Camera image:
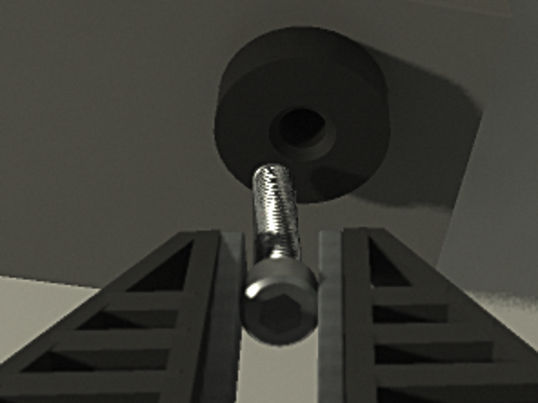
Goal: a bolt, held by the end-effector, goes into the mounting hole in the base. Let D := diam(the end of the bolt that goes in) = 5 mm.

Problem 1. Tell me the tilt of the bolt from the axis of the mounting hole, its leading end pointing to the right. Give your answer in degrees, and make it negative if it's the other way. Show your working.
Leading end at [273, 181]
30 mm back along its center line: [280, 305]
If it were straight, that would be at [260, 361]
The difference has a component of 16.7 px to the right
At about 10.38 px/mm, that's 16.7 / 10.38 = 1.6 mm
Its back end leans asin(1.6 / 30) = 3° that way, so its leading end points to the left
Answer: -3
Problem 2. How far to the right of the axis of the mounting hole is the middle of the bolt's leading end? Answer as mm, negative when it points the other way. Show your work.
Leading end at [273, 181], mounting hole at [302, 133]
Gap along the axis ≈ 3.8 mm
Pushed straight in, it lands at [274, 163]
Its miss has a component of 26.6 px to the left
Scale that way ≈ 8.29 px/mm
Offset = 26.6 / 8.29 = 3.2 mm
Answer: -3.2
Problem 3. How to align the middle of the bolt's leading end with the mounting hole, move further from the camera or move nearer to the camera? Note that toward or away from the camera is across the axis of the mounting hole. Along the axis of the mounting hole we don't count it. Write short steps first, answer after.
Leading end at [273, 181], mounting hole at [302, 133]
Gap along the axis ≈ 3.8 mm
Pushed straight in, it lands at [274, 163]
Its miss has a component of 30.8 px further from the camera
Scale that way ≈ 6.8 px/mm
Offset = 30.8 / 6.8 = 4.5 mm
Answer: nearer
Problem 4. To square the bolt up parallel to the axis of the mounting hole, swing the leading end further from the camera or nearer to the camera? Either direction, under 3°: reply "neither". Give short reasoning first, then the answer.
If it were straight, the bolt would be seen about 36° from end-on
It's seen about 23° from end-on
Its back end leans 36 - 23 = 13° nearer to the camera, so its leading end points further from the camera
Answer: nearer
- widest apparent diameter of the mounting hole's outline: 48 px
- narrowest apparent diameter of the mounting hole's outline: 40 px
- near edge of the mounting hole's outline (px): [303, 113]
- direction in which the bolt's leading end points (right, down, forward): [-0.11, -0.35, 0.93]
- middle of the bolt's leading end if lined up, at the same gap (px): [301, 151]
